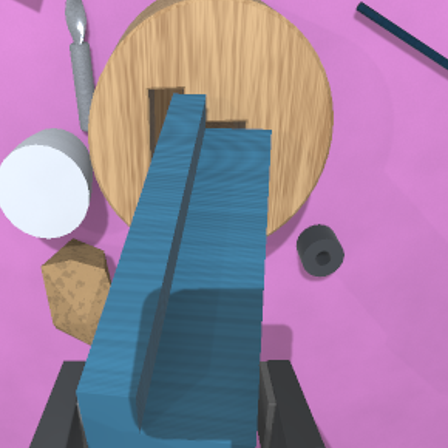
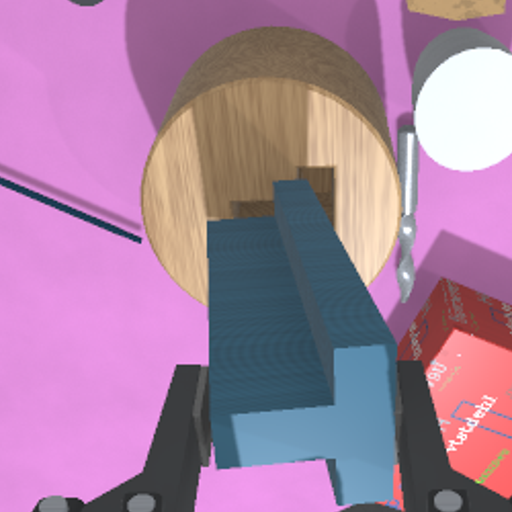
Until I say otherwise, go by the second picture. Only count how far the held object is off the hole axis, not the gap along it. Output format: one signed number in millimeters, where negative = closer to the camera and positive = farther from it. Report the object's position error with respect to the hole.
2.4
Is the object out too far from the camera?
Yes
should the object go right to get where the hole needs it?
yes
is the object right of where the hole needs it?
no
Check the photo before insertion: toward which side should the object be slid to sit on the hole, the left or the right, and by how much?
The right, 8.4 mm
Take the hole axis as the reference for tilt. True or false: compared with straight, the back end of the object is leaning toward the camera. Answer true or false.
true
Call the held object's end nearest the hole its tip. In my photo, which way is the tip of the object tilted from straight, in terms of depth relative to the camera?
Away from the camera
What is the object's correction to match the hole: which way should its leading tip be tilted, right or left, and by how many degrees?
Right, 6 degrees
